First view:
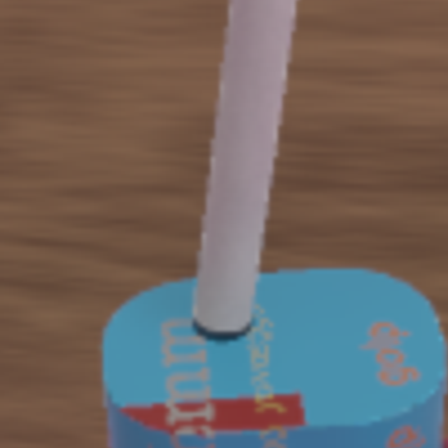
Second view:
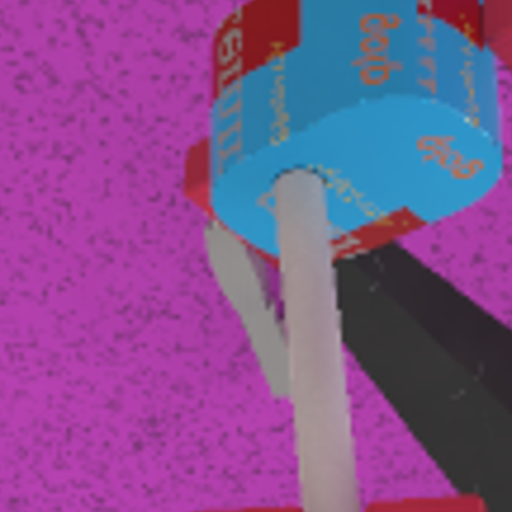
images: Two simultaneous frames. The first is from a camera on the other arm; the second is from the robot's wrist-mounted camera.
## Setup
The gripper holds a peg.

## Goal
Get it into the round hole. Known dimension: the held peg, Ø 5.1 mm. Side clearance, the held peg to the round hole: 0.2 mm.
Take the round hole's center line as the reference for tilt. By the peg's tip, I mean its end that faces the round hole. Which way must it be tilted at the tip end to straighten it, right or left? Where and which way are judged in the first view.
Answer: right
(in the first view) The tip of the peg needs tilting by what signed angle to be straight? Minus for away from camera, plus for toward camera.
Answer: -6°
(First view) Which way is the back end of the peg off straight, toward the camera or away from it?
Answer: Away from the camera, by 6°.
